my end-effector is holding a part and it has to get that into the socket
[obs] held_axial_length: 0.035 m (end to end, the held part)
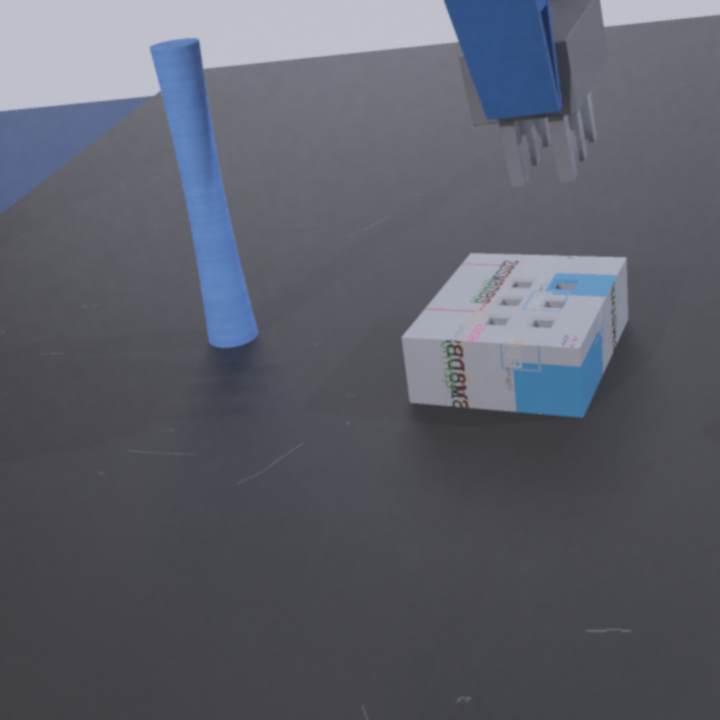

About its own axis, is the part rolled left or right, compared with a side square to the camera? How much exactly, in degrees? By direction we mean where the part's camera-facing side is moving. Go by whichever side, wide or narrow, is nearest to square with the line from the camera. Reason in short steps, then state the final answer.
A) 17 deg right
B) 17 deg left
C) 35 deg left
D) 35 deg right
Across its leading end, its midline runs from x=525, y=164 to x=586, y=158
Square to the camera, that would run from x=524, y=167 to x=586, y=154
So it's rolled about 17° left
So: B

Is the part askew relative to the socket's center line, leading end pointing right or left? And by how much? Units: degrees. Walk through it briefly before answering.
Leading end at x=555, y=161
10 mm back along its center line: x=548, y=123
If it were straight, that would be at x=553, y=121
The difference has a component of 4.6 px left
At about 4.13 px/mm, that's 4.6 / 4.13 = 1.1 mm
Its tail end leans asin(1.1 / 10) = 6° that way, so its leading end points right
So: Right, 6 deg

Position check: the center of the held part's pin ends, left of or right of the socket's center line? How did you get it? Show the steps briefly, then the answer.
Leading end at x=555, y=161, socket at x=531, y=301
Gap along the axis ≈ 37.6 mm
Pushed straight in, it lands at x=562, y=298
Its miss has a component of 31.8 px right
Scale that way ≈ 3.82 px/mm
Offset = 31.8 / 3.82 = 8.3 mm
So: Right

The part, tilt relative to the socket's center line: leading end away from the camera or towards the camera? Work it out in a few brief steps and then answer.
Leading end at x=555, y=161
10 mm back along its center line: x=548, y=123
If it were straight, that would be at x=553, y=121
The difference has a component of 0.8 px towards the camera
At about 1.07 px/mm, that's 0.8 / 1.07 = 0.7 mm
Its tail end leans asin(0.7 / 10) = 4° that way, so its leading end points away from the camera
So: Away
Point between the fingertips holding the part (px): x=546, y=80
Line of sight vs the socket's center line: 66 deg
